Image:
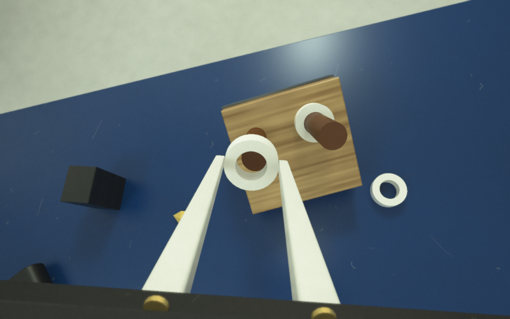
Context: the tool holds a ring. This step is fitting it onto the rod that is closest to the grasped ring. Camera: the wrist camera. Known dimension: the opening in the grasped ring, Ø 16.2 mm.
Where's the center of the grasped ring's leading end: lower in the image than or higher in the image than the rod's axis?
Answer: Higher
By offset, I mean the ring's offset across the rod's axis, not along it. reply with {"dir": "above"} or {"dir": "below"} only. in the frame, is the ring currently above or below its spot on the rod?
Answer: {"dir": "above"}
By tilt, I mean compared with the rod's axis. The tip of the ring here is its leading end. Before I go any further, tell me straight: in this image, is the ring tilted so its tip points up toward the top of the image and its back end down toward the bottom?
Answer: Yes
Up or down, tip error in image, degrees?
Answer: Up 9°
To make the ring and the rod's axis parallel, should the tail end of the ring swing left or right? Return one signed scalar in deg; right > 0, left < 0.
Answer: 1
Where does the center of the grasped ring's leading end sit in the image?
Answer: (251, 159)
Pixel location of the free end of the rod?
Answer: (255, 157)
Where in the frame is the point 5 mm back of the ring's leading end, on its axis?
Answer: (251, 162)
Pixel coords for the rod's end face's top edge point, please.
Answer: (255, 143)
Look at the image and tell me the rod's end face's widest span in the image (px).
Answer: 28 px
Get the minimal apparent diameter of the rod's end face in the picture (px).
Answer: 27 px
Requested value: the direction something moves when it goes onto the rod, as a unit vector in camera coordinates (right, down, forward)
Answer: [0.01, -0.24, 0.97]
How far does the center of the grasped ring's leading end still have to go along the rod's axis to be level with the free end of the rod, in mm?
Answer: Can't tell exactly from nearly end-on: probably 0 to 16 mm. A look from the side would help.
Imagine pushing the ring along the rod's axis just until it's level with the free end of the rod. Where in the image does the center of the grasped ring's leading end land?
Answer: (252, 155)
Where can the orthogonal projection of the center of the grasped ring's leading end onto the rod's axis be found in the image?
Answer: (255, 161)
